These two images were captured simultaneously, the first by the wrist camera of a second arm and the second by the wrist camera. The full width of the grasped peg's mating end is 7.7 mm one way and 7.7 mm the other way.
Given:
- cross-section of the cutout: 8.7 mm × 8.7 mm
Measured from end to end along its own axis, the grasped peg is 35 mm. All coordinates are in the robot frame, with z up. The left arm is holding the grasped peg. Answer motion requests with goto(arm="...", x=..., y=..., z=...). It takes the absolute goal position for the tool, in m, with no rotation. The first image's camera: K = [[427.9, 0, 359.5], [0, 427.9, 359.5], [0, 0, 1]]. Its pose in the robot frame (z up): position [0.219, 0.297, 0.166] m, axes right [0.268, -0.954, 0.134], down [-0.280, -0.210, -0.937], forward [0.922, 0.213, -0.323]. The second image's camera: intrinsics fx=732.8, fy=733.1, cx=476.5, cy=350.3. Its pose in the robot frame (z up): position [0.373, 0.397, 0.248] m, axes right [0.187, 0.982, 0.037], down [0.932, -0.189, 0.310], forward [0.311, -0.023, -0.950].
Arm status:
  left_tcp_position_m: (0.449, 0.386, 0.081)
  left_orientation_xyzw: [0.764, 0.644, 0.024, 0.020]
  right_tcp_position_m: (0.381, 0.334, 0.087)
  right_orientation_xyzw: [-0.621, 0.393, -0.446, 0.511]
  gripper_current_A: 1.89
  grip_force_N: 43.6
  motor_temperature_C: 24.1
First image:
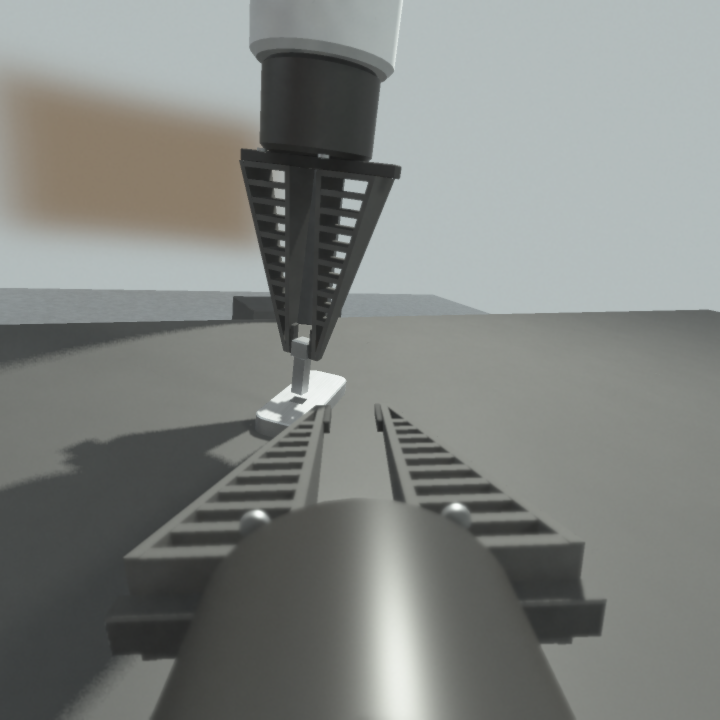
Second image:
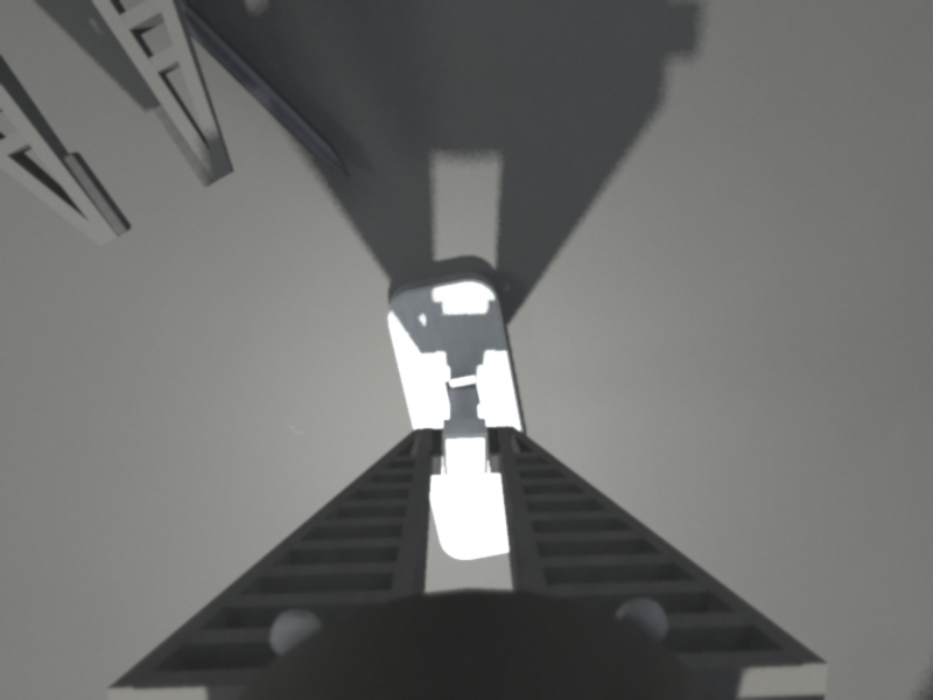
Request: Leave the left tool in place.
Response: goto(arm="left", x=0.449, y=0.386, z=0.081)
